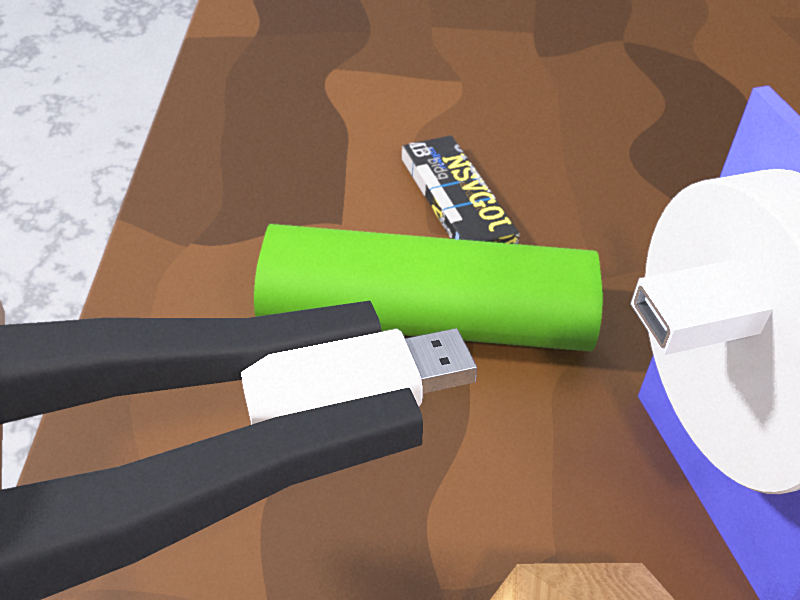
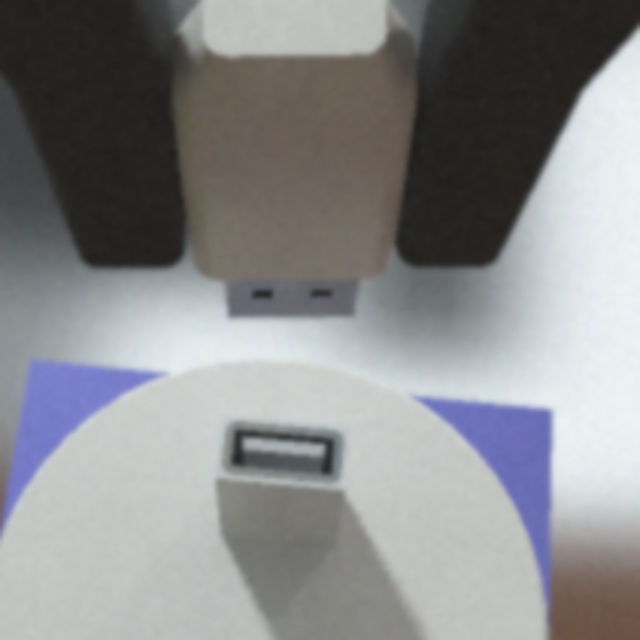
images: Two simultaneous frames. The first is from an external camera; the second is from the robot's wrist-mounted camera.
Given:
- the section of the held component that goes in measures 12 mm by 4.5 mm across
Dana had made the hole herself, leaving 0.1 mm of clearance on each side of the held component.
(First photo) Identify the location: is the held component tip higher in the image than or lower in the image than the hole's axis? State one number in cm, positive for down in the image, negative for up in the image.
-0.03

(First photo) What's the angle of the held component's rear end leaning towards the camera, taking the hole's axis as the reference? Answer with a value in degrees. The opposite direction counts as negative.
-1

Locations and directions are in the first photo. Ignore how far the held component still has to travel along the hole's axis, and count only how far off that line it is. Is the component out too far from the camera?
No

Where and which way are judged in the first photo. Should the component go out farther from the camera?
Yes

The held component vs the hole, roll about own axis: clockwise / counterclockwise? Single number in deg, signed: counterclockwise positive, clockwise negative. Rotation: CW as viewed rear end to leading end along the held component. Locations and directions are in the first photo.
6
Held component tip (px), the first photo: (466, 354)
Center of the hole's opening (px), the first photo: (651, 316)
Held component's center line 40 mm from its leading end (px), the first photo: (272, 395)
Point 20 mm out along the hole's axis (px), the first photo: (566, 334)
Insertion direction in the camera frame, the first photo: [0.96, -0.19, 0.23]
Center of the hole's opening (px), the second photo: (283, 452)
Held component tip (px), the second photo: (291, 297)
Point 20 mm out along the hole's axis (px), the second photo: (285, 390)
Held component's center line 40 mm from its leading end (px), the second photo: (293, 59)
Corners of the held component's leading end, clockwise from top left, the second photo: (227, 276), (354, 274), (356, 318), (227, 320)
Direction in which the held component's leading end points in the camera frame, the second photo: [-0.01, 0.39, 0.92]
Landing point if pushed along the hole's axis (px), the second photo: (285, 446)
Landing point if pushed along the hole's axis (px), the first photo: (652, 315)

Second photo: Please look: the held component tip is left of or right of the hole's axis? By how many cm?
Right, 0.02 cm

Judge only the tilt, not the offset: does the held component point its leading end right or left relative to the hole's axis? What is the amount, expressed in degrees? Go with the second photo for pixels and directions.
Right, 1°

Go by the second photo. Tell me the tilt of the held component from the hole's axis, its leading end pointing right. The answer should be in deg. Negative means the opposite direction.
1

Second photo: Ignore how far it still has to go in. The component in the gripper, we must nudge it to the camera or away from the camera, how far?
To the camera, 0.7 mm.

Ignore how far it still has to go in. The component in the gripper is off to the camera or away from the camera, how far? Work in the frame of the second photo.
Away from the camera, 0.7 mm.
